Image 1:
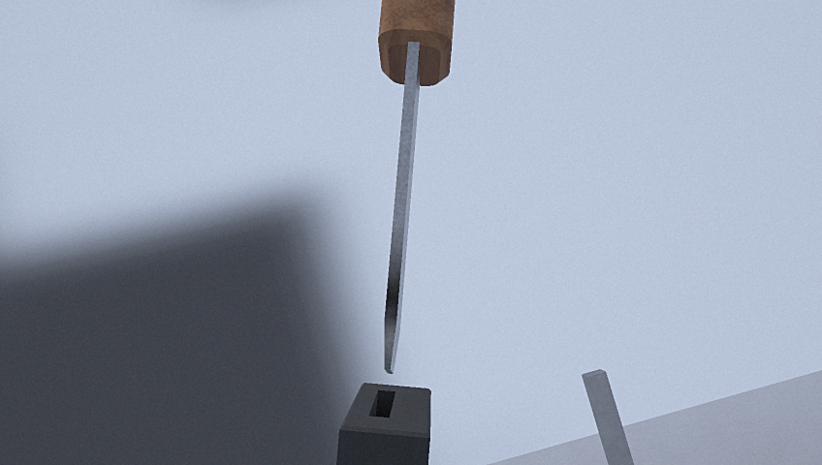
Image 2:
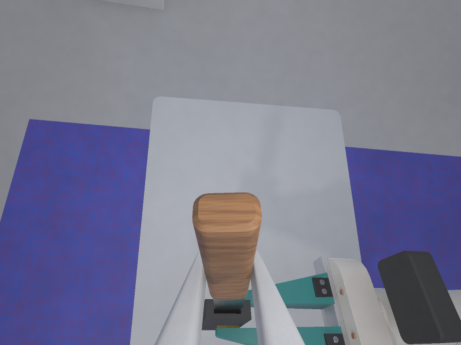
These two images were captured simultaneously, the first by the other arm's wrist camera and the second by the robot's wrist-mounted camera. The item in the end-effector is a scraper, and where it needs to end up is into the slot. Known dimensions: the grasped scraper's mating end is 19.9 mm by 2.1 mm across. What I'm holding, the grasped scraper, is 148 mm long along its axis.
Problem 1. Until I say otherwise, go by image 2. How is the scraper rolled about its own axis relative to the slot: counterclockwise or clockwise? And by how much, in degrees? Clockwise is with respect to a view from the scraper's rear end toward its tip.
0 degrees

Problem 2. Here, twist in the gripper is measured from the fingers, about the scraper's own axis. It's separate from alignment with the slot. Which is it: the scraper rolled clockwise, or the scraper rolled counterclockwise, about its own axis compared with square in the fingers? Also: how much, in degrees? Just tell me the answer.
Counterclockwise, 1 degree

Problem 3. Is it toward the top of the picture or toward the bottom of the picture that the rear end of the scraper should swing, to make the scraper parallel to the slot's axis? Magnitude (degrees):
Up, 1 degree

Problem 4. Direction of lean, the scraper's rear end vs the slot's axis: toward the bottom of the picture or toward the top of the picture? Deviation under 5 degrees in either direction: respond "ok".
ok

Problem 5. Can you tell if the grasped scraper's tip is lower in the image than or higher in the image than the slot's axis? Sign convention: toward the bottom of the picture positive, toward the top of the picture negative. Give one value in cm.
-0.05

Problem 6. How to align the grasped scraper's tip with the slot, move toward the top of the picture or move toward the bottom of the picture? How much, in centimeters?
Down, 0.05 cm

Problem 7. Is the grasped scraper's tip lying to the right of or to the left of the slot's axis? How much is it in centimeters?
Left, 0.01 cm

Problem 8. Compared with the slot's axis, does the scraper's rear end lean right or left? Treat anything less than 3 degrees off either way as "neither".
Left
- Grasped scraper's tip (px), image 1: (388, 371)
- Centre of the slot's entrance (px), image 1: (383, 402)
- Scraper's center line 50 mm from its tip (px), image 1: (410, 108)
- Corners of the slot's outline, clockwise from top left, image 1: (378, 390), (395, 391), (389, 417), (368, 415)
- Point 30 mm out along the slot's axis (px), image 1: (397, 233)
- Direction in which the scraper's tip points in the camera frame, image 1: [-0.08, 0.97, -0.23]
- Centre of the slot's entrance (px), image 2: (227, 311)
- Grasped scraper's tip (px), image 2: (229, 308)
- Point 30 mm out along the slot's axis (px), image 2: (237, 301)
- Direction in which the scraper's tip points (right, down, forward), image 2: [0.00, 0.61, 0.79]
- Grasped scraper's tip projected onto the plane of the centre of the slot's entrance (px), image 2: (227, 310)
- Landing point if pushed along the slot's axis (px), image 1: (386, 403)

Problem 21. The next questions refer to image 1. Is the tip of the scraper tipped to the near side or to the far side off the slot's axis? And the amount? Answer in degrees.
Near side, 13 degrees

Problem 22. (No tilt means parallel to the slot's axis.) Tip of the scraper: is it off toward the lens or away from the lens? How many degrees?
Toward the lens, 13°
